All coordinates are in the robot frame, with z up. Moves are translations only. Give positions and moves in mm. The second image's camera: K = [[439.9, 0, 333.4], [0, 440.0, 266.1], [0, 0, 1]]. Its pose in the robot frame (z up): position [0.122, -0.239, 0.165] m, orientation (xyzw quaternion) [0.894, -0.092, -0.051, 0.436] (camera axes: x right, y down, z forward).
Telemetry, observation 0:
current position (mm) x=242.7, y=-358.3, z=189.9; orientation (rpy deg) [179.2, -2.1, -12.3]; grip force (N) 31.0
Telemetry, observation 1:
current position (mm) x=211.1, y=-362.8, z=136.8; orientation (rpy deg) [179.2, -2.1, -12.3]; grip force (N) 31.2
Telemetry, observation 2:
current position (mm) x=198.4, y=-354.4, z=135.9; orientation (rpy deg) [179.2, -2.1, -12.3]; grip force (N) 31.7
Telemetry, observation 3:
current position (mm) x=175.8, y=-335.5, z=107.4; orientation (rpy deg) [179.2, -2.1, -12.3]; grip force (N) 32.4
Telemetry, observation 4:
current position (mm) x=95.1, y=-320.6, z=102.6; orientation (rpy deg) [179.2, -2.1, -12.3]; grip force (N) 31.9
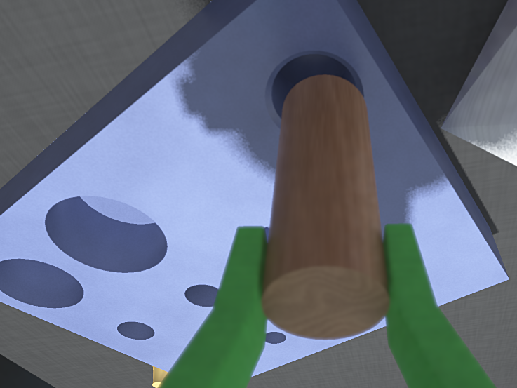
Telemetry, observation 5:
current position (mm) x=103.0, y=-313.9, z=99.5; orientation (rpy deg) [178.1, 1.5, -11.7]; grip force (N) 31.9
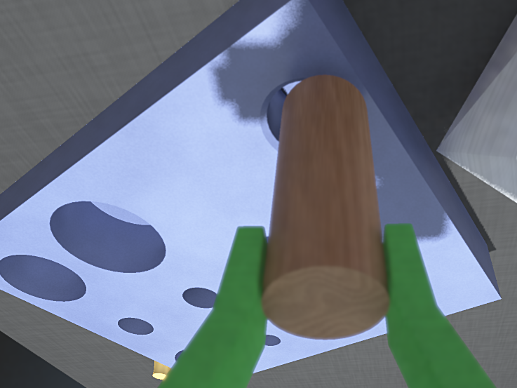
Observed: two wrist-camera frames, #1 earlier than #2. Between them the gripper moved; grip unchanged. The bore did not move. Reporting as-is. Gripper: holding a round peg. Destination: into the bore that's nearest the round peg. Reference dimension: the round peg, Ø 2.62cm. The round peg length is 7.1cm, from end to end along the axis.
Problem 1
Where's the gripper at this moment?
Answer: x=103.0, y=-313.9, z=99.5
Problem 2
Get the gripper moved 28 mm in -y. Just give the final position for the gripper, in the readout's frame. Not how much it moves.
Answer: x=103.0, y=-341.9, z=99.5
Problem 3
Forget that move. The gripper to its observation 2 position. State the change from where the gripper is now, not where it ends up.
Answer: x=95.4, y=-40.5, z=36.4
